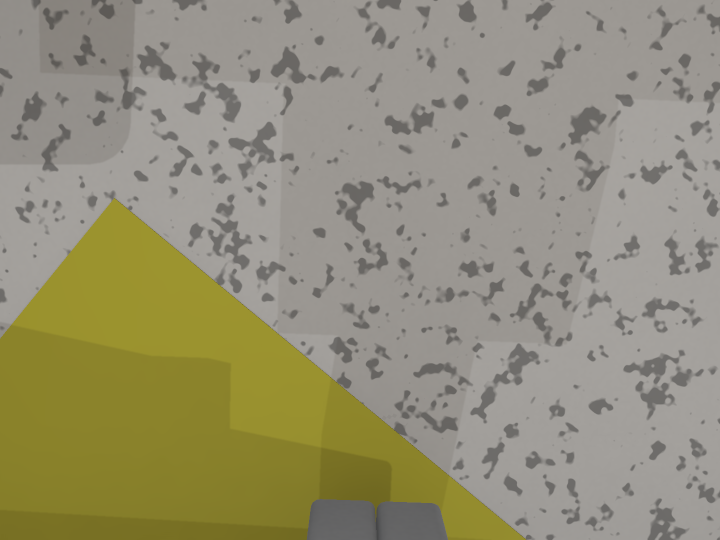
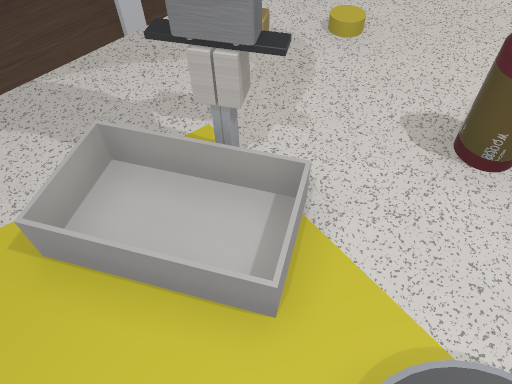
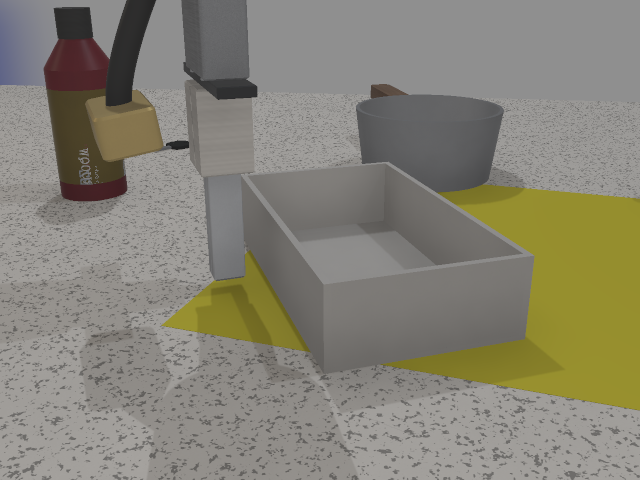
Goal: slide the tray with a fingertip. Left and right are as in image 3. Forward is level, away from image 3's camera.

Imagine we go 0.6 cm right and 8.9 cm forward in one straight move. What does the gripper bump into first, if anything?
The tray
